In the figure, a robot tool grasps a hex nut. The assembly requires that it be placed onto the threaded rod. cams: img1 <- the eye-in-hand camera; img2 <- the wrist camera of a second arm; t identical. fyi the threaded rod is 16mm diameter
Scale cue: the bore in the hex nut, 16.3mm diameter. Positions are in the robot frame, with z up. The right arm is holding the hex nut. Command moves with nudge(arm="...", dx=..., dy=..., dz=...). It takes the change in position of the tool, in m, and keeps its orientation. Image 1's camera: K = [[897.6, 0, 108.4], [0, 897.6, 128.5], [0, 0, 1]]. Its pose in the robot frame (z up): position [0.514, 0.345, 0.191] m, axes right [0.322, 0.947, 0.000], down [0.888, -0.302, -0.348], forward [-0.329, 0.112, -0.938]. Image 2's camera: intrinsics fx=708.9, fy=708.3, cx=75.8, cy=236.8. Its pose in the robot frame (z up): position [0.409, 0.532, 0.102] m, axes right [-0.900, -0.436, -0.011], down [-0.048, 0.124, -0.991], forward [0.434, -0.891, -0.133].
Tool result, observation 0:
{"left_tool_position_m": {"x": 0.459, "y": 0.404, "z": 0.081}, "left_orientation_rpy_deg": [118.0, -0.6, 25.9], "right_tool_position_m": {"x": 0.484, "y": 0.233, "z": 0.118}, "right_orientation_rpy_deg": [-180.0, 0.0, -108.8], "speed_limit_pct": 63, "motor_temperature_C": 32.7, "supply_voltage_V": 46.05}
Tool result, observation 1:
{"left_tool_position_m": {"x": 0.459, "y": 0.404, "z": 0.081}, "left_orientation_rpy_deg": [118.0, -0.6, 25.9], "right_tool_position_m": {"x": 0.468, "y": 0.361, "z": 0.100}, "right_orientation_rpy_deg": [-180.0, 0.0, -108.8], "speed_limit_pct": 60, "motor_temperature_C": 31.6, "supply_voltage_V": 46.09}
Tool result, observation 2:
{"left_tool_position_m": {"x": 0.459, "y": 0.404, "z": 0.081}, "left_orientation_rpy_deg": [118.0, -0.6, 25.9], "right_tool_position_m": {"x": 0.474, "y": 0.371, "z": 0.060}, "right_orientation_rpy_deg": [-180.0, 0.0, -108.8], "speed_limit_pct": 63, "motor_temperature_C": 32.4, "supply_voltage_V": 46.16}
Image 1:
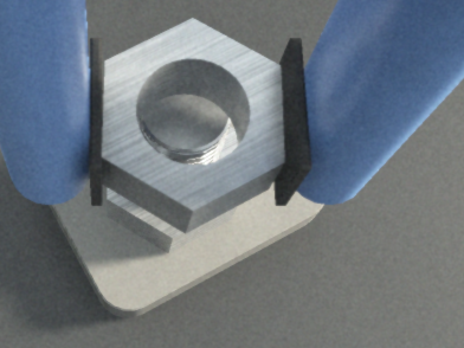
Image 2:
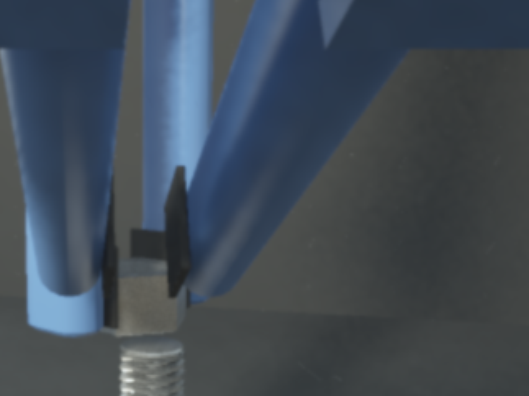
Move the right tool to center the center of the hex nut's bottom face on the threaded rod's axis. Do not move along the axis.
nudge(arm="right", dx=-0.007, dy=0.003, dz=0.000)
